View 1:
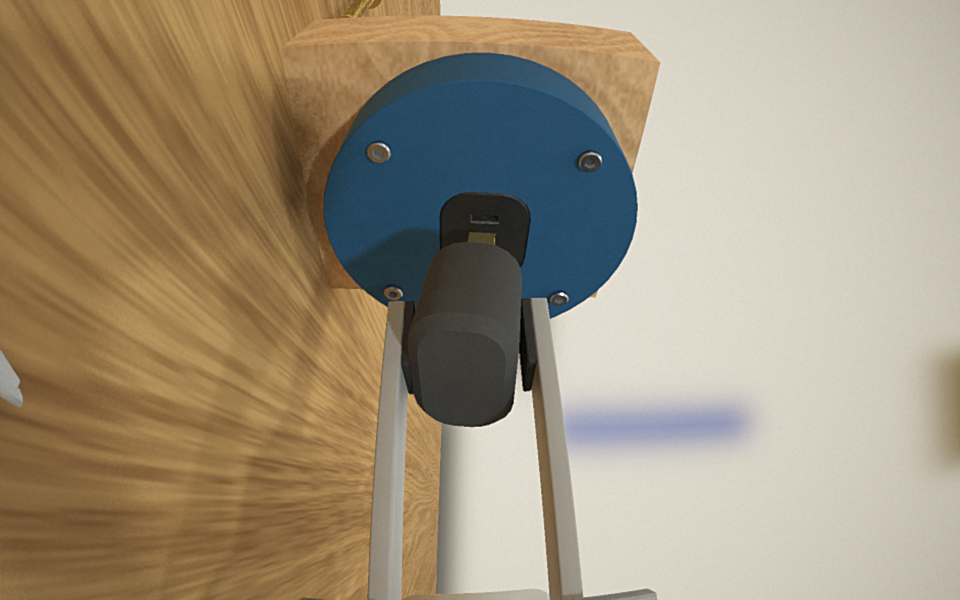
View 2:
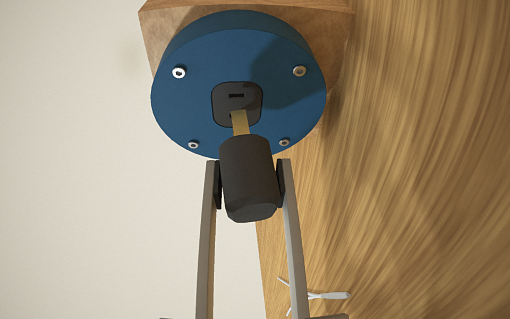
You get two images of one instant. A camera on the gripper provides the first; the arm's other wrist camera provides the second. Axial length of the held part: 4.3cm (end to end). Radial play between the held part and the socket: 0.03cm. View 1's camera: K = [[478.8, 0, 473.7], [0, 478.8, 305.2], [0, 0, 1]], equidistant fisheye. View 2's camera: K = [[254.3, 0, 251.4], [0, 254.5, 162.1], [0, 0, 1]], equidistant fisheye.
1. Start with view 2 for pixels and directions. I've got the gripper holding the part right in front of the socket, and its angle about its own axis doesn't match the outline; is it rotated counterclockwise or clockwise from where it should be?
It's rotated 3° counterclockwise from where it should be.
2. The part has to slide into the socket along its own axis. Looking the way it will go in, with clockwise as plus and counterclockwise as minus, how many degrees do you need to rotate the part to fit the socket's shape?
+3°
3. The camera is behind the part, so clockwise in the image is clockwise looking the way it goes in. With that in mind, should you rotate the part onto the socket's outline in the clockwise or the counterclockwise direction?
Rotate it in the clockwise direction.
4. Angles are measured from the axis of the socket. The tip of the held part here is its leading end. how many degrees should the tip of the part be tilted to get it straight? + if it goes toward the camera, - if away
-9°
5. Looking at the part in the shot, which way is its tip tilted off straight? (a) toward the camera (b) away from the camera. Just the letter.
a
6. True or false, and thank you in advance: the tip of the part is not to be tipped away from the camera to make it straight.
False
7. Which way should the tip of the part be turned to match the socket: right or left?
Right
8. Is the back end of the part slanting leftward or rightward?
It slants rightward.
